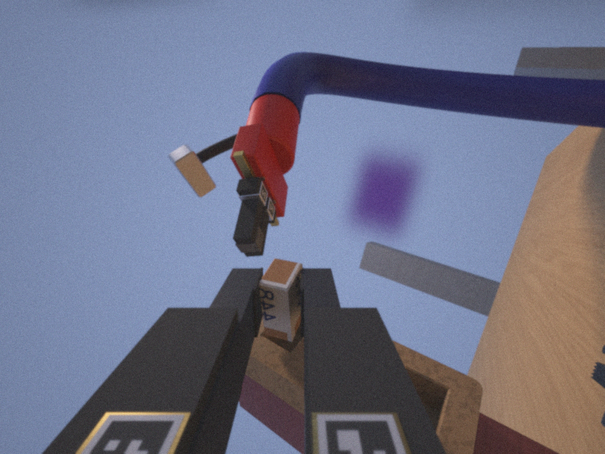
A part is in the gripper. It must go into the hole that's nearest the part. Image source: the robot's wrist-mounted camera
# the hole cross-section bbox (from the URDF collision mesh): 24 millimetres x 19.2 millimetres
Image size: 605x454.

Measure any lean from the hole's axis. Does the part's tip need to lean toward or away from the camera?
It needs to lean toward the camera.
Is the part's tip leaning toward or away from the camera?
It's leaning away from the camera.
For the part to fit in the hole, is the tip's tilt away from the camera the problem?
Yes
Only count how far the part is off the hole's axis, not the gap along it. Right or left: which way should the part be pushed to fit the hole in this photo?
It should be pushed to the right.
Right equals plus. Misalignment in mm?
-1.9 mm
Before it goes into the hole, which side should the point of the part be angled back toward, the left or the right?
It should be angled back toward the left.
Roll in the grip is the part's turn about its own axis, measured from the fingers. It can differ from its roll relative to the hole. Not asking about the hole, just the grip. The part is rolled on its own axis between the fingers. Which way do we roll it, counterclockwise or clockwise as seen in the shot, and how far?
Counterclockwise, 19.0°
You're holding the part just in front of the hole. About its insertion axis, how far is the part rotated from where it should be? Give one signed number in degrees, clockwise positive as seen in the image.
-14.7°
